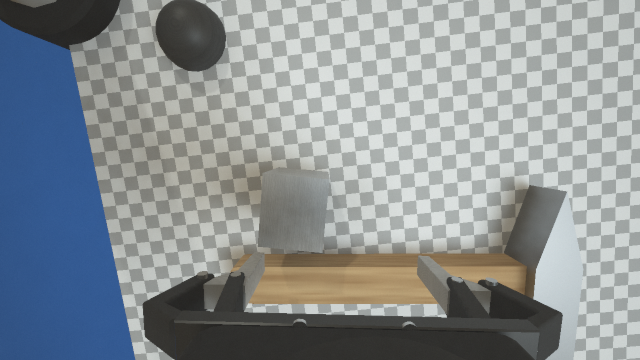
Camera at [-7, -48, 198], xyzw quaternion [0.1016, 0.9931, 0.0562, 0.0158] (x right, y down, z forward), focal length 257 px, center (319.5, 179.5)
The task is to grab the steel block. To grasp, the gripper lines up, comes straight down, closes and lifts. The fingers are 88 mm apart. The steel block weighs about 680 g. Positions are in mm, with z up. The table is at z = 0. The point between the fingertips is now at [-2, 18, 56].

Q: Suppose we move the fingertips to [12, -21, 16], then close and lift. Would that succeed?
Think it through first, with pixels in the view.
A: Open fingertips: [246, 191] and [369, 193]
Their height above the table: 16 mm
Way in: clear.
The fingers overlap it by 36 mm from their tips.
Width at the pads: 39 mm
Once gripped, the pads press on it about 5° from head-on.
Weight: about 680 g
Center of mass: [297, 204], 6 mm horizontally from the middle of where it's gripped
The pads can hold that.
Answer: Yes
